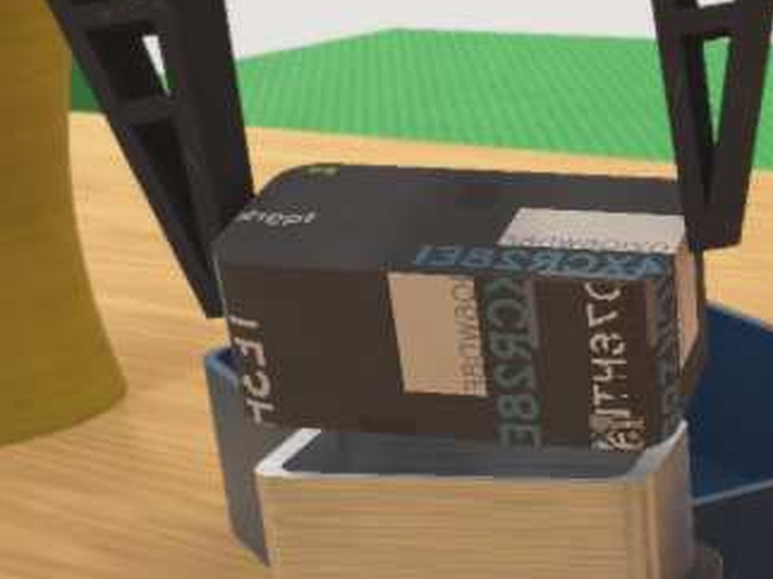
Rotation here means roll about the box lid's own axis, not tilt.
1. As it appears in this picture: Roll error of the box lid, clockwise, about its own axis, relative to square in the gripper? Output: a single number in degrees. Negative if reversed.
5

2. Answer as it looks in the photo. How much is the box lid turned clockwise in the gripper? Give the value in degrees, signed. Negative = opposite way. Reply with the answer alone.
5

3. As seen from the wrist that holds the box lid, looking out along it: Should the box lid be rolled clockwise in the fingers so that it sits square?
no

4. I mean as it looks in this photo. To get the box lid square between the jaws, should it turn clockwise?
no
